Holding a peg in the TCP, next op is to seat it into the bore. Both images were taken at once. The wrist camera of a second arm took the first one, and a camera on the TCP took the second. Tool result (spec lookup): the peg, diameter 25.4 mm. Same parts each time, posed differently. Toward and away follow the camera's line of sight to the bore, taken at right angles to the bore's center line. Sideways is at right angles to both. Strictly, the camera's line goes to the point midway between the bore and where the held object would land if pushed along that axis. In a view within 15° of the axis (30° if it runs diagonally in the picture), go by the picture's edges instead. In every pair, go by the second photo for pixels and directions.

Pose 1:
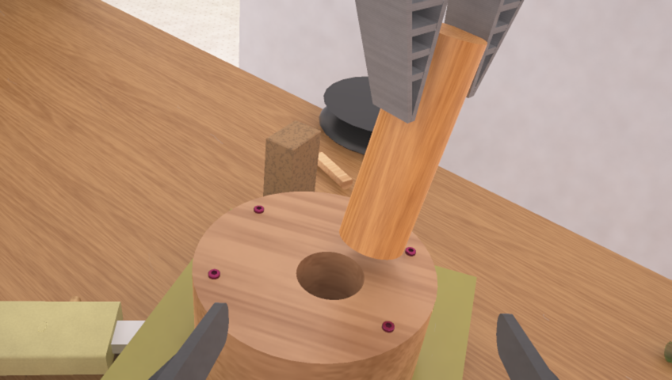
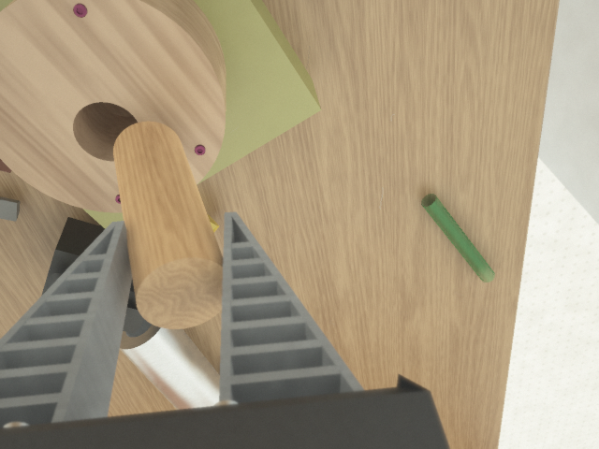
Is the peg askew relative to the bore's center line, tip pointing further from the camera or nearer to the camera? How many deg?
6° further
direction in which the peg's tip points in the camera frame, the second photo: [-0.33, -0.57, 0.75]
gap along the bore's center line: 11.4 mm

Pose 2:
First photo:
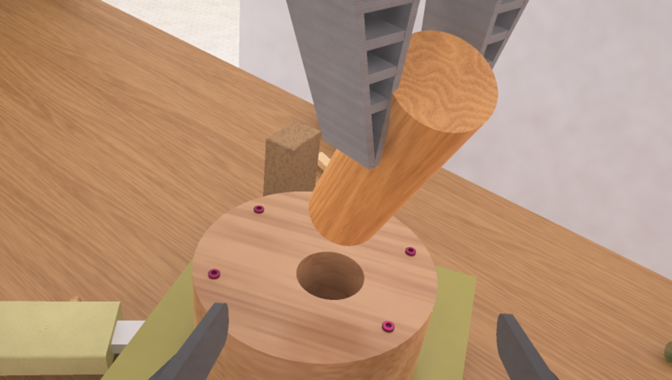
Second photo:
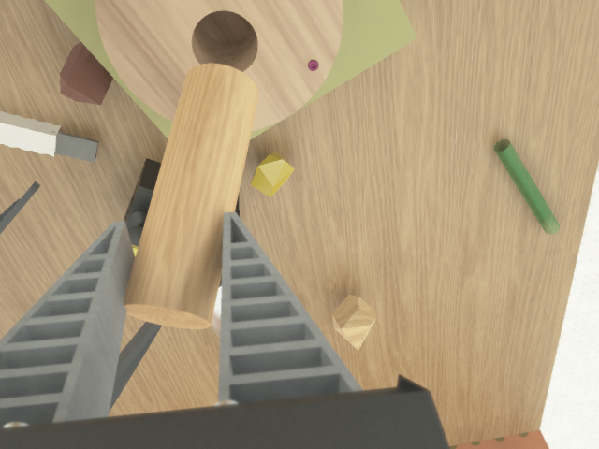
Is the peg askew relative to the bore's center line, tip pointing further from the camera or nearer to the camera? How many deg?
31° nearer
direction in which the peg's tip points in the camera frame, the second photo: [0.14, -0.91, 0.40]
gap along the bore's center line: 33.5 mm

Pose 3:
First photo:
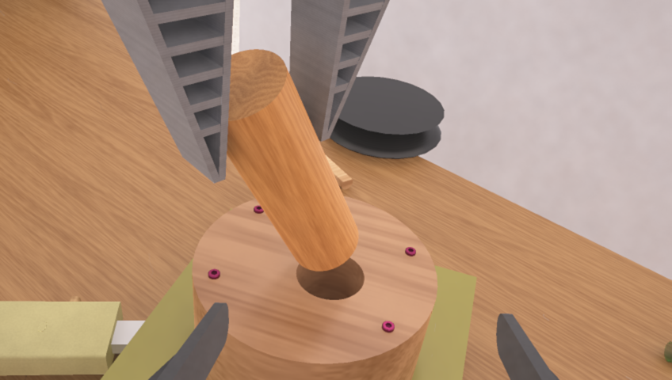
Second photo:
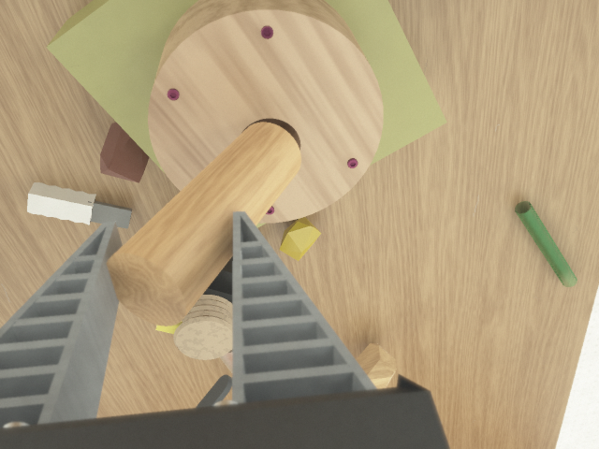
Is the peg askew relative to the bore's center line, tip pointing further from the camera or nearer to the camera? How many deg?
3° further
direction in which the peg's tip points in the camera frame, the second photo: [0.38, -0.56, 0.74]
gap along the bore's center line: 13.6 mm

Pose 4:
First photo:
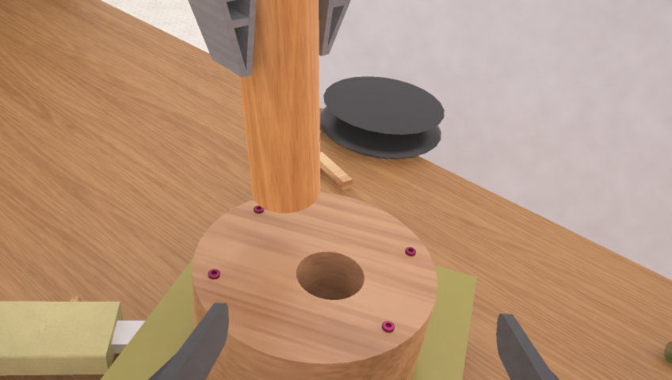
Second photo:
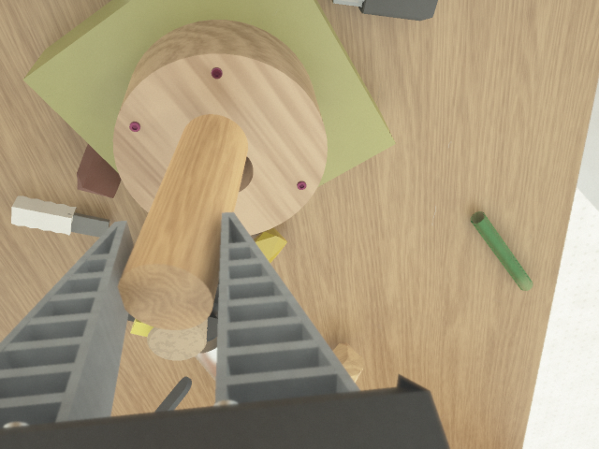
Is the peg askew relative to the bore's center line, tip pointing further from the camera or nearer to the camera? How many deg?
1° nearer
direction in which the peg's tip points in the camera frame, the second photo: [0.04, -0.63, 0.78]
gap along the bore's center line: 23.1 mm

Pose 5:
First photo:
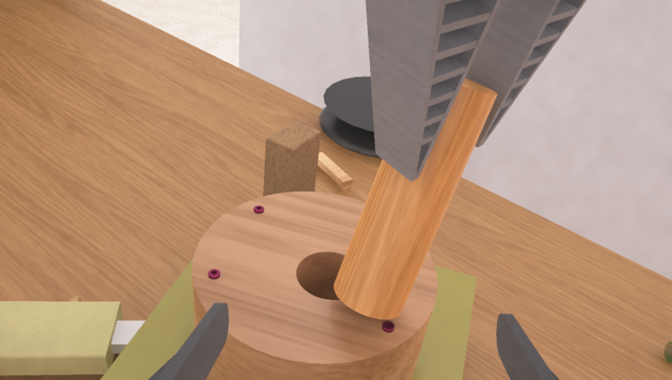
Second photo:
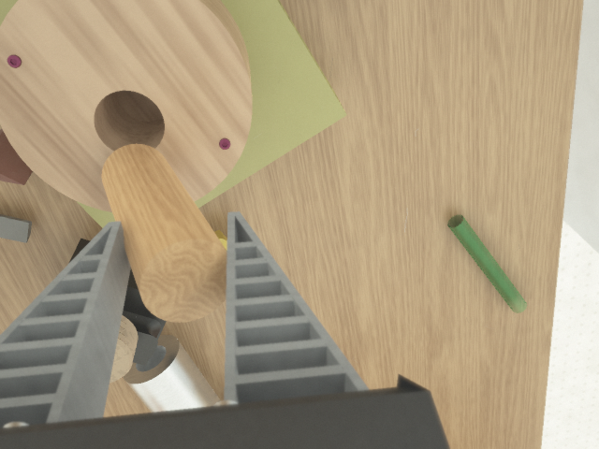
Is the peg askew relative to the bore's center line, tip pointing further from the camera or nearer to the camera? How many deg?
12° further
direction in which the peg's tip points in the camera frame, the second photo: [-0.42, -0.42, 0.81]
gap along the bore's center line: 4.3 mm
